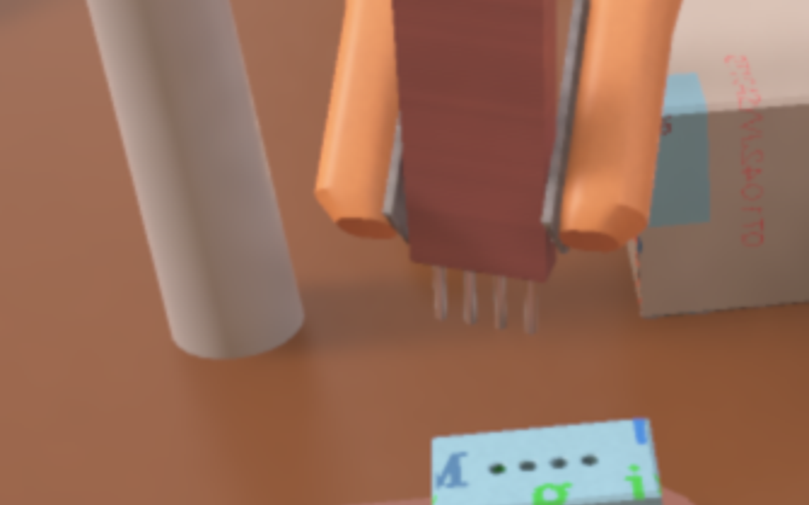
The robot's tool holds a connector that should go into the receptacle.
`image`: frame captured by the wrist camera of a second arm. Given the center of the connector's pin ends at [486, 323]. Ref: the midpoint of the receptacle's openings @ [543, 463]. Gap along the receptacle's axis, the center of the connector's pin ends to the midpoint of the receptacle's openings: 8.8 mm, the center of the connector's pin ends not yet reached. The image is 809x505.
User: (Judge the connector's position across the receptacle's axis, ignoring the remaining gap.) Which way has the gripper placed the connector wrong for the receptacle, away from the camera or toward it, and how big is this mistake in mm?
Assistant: Away from the camera, 8.2 mm.
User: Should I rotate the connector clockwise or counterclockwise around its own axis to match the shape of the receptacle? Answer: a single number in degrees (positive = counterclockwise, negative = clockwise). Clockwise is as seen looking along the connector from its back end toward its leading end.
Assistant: 18
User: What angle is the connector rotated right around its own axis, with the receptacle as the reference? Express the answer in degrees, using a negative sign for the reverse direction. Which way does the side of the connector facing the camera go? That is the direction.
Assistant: -18
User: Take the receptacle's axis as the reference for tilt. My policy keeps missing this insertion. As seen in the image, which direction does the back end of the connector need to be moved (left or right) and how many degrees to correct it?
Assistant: Left, 5 degrees
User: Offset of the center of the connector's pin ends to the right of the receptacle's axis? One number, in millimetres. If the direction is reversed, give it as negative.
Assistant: -3.3
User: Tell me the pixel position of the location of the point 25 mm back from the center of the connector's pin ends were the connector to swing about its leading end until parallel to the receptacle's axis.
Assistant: [447, 29]
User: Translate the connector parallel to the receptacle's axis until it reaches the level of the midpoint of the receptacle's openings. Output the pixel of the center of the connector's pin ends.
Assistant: [498, 411]
